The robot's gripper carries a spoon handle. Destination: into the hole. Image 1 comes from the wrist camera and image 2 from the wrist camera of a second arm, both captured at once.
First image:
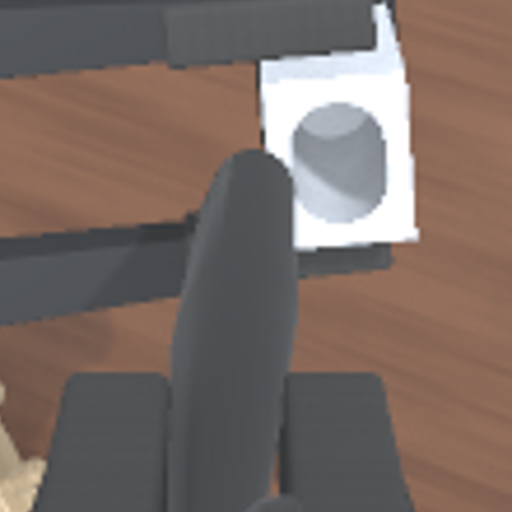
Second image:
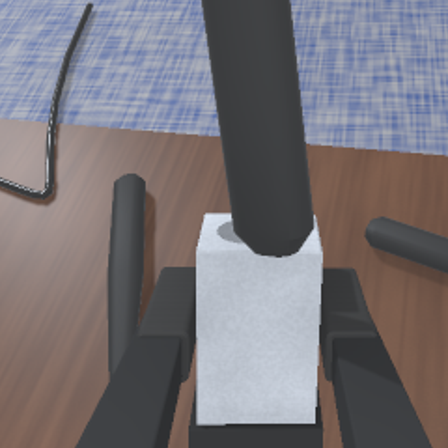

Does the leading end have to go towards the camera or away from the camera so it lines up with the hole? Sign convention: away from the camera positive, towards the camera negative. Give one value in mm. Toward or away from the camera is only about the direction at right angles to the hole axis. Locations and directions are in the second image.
12.0

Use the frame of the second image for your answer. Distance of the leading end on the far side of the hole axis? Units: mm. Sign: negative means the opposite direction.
-12.0

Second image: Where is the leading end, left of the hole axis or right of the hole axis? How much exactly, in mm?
right, 3.1 mm

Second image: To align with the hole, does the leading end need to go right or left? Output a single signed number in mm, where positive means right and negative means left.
-3.1

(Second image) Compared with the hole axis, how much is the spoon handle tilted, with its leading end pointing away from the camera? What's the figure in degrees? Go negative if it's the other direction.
0.2

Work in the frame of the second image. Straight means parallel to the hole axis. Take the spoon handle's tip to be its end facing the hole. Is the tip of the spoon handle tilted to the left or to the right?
The tip is tilted to the right.

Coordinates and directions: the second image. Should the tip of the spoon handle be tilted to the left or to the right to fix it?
The tip should be tilted to the left.

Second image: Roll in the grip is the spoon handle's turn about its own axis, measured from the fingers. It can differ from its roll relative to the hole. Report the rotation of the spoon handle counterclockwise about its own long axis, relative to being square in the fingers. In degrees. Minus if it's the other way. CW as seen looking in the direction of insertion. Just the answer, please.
-23.3

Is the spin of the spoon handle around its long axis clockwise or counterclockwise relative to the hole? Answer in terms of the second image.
clockwise
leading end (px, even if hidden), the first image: (247, 198)
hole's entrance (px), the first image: (339, 163)
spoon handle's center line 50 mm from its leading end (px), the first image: (236, 312)
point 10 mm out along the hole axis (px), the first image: (343, 191)
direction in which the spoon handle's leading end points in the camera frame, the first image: [-0.04, -0.11, 0.99]
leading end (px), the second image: (276, 248)
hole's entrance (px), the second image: (260, 230)
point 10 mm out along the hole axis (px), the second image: (261, 181)
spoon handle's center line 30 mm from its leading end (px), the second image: (255, 80)
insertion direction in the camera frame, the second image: [-0.04, 0.97, 0.25]
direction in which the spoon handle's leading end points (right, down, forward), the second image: [0.10, 0.96, 0.26]
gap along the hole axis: 1.8 mm
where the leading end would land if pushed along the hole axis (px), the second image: (276, 258)
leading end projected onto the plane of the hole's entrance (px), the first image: (247, 193)
